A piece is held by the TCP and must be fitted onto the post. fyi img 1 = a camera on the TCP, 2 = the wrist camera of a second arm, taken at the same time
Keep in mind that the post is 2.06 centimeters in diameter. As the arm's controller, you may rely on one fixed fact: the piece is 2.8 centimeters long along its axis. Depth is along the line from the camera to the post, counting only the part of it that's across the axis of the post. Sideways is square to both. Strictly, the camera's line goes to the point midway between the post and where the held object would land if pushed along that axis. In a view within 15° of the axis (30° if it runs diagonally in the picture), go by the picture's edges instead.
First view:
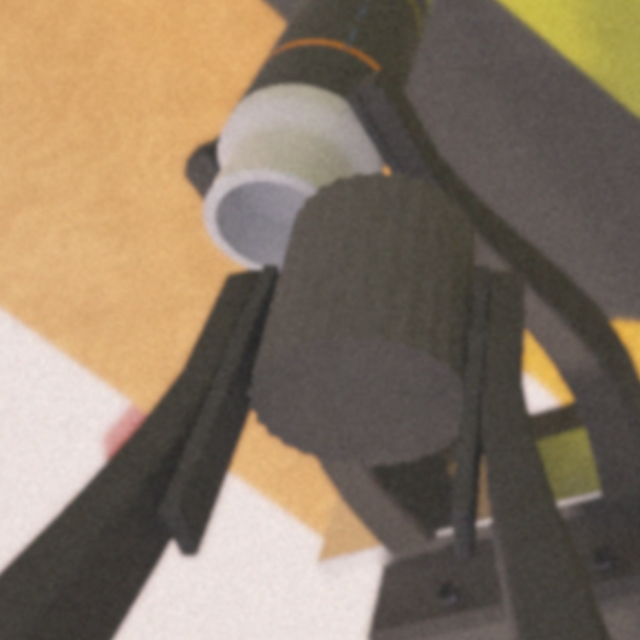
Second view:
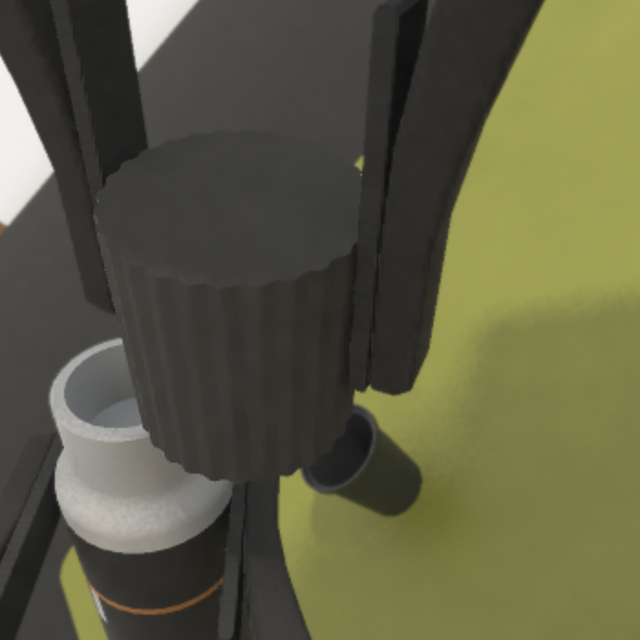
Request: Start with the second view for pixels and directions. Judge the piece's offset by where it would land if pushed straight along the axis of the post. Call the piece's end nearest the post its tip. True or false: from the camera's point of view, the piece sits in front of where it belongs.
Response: True
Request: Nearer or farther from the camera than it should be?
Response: nearer
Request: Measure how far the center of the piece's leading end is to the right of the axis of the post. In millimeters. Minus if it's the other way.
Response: 14.5
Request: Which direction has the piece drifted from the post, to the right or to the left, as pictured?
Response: It has drifted to the right.
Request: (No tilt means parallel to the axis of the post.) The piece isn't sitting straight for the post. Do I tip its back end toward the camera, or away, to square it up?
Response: Away
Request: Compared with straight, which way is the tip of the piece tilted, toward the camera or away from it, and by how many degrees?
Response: Away from the camera, 5.6°
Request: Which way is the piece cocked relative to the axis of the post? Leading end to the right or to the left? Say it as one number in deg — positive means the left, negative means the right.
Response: -0.4
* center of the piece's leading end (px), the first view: (385, 241)
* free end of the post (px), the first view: (272, 226)
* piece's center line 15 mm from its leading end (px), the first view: (373, 322)
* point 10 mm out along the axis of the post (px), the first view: (253, 271)
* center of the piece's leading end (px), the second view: (247, 393)
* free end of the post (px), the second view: (129, 382)
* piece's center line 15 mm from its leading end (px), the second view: (242, 301)
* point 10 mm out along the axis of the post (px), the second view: (116, 323)
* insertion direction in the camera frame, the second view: [0.00, 0.77, 0.64]
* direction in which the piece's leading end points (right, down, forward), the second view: [-0.02, 0.70, 0.71]
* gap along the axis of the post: 4.1 mm
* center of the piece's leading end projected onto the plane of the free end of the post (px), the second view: (248, 416)
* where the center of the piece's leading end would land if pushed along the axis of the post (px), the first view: (389, 223)
